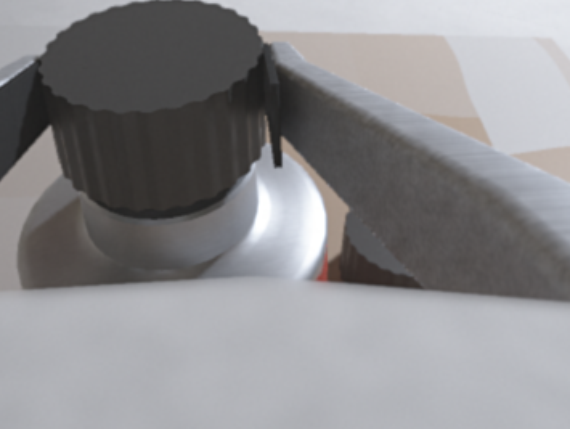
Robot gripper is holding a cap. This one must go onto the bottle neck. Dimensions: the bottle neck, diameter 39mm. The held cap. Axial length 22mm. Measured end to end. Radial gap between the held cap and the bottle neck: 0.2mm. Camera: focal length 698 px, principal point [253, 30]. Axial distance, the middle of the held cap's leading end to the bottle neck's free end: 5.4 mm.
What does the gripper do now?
It's lined up and straight, so guide it straight on.
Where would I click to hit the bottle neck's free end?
[166, 157]
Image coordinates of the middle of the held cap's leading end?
[163, 137]
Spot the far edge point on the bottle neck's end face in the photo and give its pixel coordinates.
[160, 109]
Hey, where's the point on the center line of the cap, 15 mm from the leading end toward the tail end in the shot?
[156, 78]
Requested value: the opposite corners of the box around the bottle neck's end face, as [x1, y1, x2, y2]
[79, 107, 251, 219]
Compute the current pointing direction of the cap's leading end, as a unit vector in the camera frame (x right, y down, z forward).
[0.04, 0.87, 0.49]
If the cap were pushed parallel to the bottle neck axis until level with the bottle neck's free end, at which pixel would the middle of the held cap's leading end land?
[166, 157]
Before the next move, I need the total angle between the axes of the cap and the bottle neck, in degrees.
0°
